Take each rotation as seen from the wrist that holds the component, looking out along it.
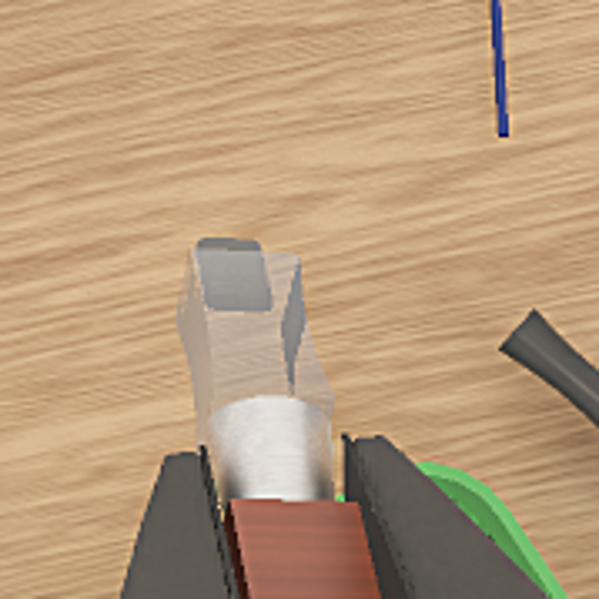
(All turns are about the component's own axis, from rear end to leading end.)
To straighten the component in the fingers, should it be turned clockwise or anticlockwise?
Anticlockwise
